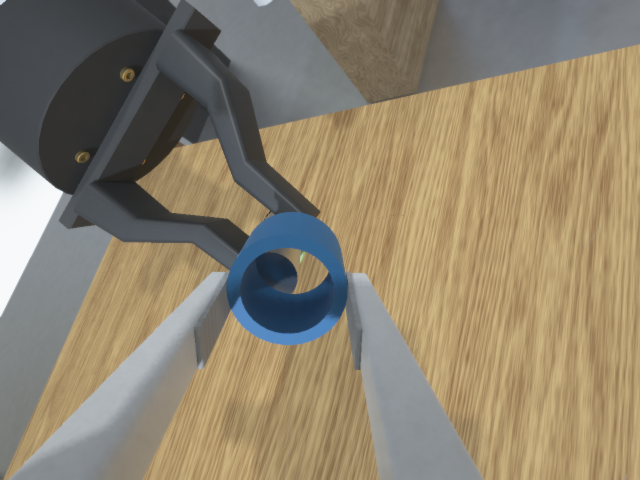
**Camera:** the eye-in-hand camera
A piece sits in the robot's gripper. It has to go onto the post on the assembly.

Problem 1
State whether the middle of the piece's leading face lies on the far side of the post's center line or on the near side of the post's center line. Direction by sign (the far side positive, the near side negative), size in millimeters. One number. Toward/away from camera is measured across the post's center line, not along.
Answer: -8.3
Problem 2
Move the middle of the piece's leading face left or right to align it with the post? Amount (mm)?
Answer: 5.1 mm left
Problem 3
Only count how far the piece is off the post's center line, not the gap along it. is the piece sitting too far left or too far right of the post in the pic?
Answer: too far right
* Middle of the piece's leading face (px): [293, 259]
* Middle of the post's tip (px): [270, 277]
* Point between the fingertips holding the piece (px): [289, 287]
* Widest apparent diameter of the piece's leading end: 98 px
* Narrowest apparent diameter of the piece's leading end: 91 px
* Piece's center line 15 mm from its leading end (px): [289, 281]
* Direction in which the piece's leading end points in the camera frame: [0.00, -0.30, 0.95]
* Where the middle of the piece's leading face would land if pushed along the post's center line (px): [293, 255]
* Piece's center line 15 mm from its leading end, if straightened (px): [289, 281]
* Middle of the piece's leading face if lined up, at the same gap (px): [269, 281]
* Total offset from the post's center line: 9.8 mm
